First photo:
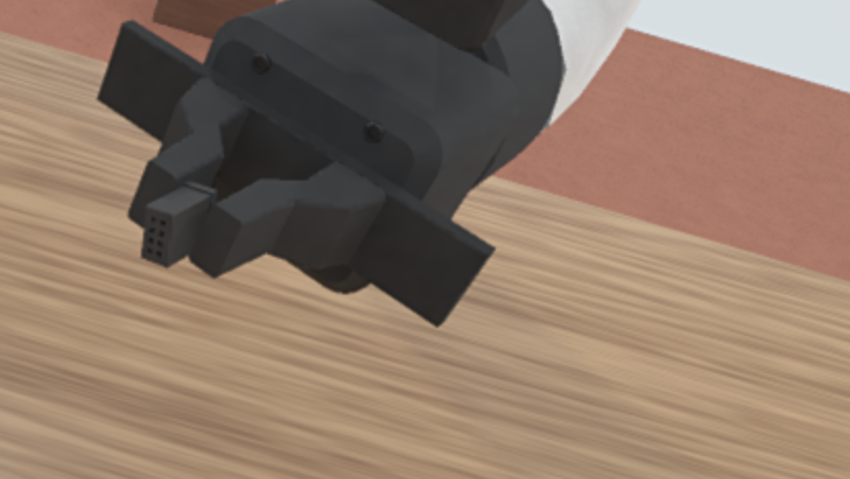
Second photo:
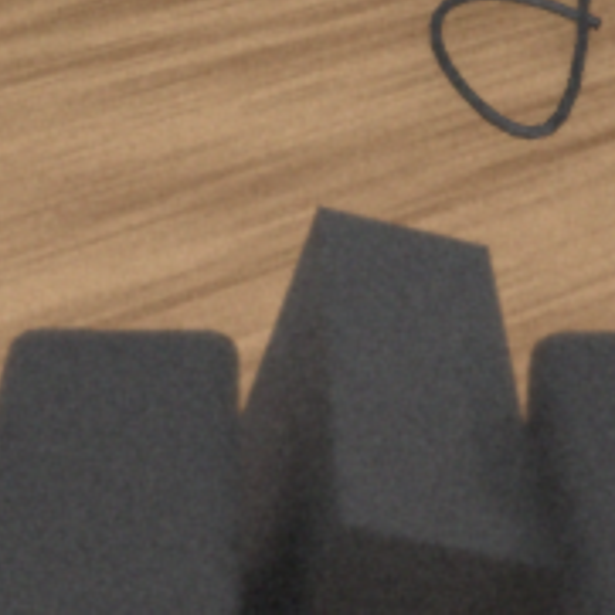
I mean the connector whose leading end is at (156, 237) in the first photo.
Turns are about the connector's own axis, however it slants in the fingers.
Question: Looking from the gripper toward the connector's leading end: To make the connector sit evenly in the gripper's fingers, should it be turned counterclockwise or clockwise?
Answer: Counterclockwise

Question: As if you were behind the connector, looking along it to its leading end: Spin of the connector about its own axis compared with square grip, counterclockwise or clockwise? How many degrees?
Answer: Clockwise, 16 degrees

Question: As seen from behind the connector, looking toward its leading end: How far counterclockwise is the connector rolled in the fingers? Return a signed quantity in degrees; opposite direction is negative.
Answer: -16

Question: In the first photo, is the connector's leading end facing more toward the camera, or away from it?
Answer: Toward

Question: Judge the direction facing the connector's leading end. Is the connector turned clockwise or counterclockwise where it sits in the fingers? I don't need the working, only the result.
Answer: Counterclockwise
